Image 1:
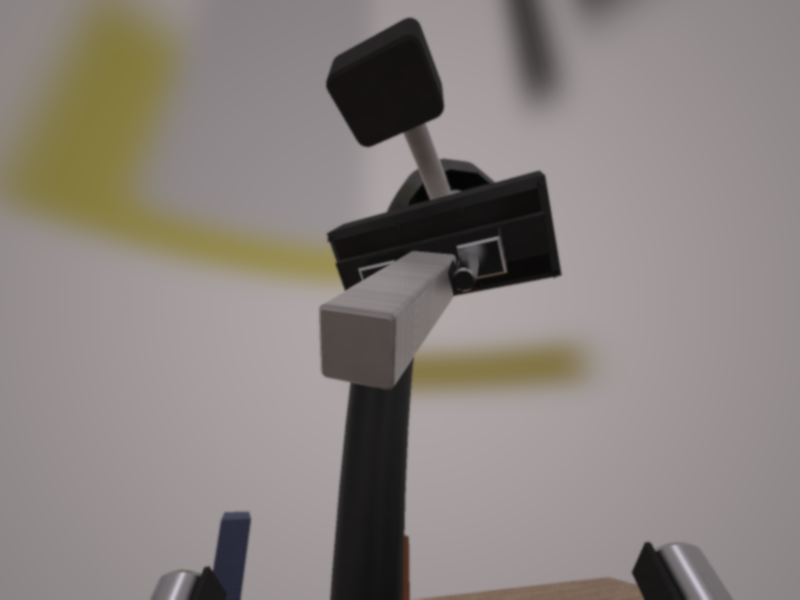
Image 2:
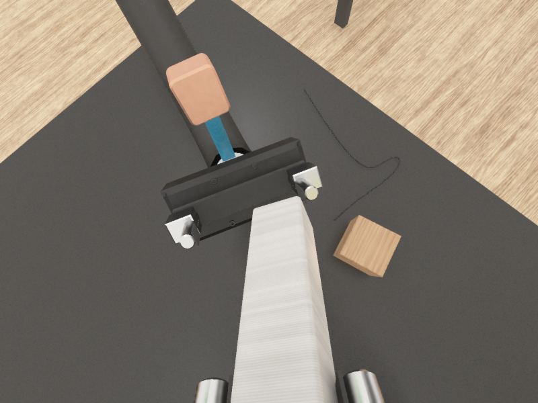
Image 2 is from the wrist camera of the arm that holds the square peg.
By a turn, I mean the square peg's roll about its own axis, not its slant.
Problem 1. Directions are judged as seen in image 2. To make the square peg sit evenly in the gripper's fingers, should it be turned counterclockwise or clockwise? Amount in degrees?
Clockwise, 17.4 degrees
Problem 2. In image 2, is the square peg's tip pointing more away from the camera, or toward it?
Away
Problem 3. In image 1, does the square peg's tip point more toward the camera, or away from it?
Toward
